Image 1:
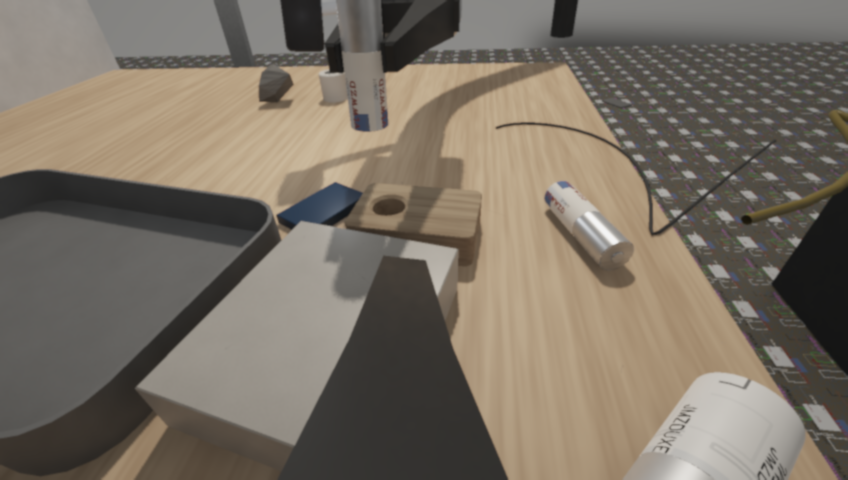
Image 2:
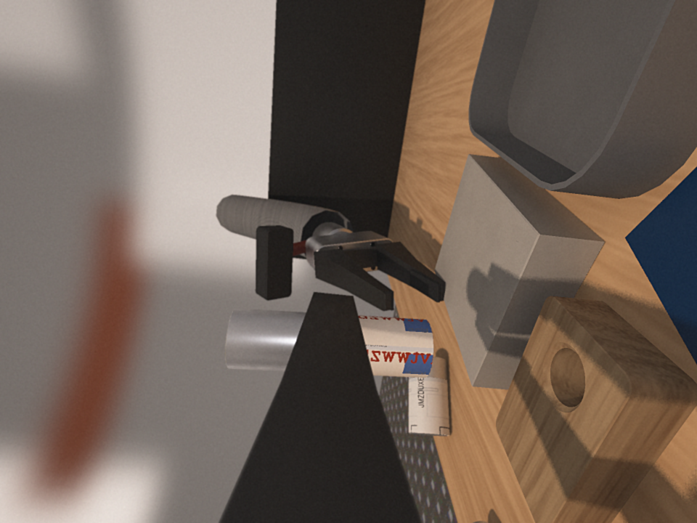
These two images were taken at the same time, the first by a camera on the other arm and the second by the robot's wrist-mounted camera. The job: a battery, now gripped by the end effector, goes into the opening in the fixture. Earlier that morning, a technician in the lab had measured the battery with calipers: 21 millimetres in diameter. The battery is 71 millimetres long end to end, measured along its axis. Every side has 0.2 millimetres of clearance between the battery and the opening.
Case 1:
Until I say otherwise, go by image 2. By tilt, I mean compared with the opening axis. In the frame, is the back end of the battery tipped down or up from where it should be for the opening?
down
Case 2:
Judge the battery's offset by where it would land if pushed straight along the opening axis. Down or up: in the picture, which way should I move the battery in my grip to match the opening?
down
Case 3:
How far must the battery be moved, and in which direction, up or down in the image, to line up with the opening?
6 mm down
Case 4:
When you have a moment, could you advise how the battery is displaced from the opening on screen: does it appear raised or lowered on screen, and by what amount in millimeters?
Raised, 6 mm
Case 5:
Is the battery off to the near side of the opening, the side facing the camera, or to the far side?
near
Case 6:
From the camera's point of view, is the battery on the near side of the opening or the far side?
The near side.
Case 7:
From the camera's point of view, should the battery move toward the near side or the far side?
Toward the far side.
